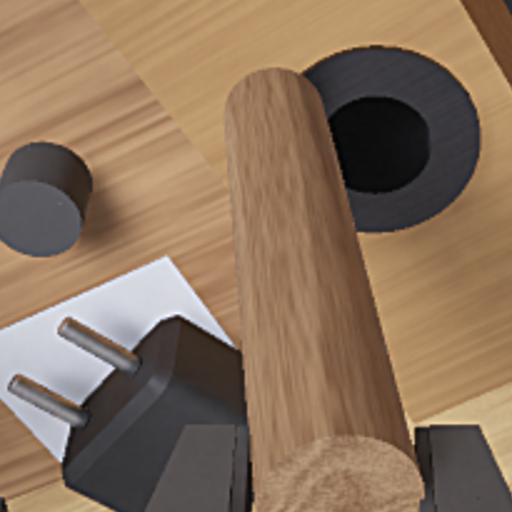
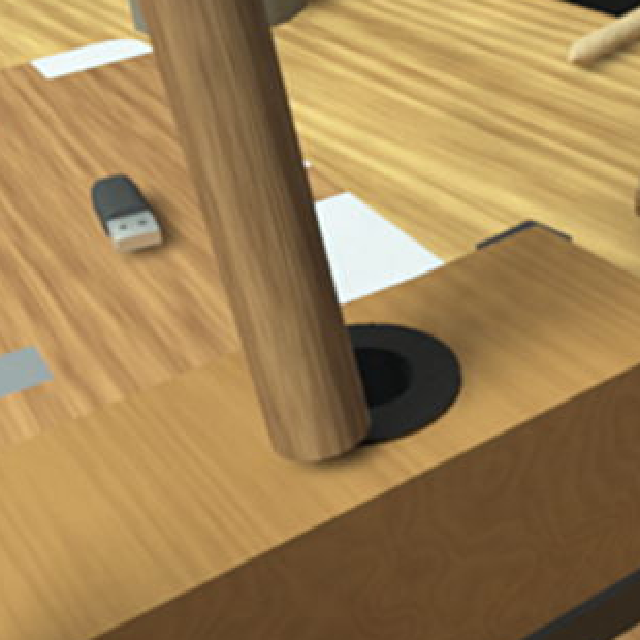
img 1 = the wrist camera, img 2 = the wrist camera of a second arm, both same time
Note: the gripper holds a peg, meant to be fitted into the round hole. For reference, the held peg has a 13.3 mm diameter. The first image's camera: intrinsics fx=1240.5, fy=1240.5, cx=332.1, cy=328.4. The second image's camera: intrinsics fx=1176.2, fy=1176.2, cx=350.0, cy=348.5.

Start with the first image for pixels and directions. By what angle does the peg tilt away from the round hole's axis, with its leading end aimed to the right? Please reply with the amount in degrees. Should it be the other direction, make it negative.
-6
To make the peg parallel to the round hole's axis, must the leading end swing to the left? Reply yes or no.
No
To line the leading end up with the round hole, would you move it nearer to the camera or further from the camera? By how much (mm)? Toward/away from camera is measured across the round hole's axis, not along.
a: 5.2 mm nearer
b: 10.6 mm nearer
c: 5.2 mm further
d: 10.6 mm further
c
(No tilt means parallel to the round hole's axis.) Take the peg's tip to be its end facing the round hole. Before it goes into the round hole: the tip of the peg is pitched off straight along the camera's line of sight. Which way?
Away from the lens
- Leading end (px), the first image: (273, 115)
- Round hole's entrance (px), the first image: (375, 146)
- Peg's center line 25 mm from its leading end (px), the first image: (288, 198)
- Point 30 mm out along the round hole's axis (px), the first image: (382, 278)
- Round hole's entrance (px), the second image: (360, 377)
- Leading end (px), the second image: (320, 432)
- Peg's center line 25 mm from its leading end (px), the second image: (273, 261)
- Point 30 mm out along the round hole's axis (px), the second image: (338, 185)
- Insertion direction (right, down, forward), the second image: [0.10, 0.83, 0.55]
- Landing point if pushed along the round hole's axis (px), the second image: (321, 439)
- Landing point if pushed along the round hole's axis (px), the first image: (274, 111)
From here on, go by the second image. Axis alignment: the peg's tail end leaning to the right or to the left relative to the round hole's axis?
Left
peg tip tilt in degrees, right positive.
7
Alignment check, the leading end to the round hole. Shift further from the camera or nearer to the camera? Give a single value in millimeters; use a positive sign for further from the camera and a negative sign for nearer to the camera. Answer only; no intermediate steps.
13.2
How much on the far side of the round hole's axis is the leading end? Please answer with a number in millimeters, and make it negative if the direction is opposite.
-13.2
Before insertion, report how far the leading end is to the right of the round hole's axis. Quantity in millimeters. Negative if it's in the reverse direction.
-6.2
